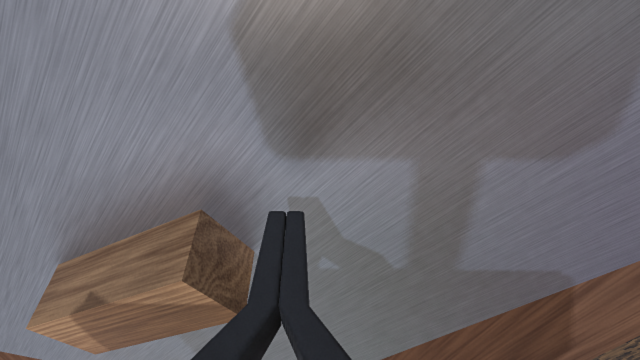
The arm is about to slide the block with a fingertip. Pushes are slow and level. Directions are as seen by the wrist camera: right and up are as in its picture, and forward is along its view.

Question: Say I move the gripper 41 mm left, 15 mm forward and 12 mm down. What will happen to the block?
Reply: It slides, and turns counterclockwise by about 15° (seen from above).

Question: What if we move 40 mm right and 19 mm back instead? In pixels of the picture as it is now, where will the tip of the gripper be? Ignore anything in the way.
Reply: (480, 236)
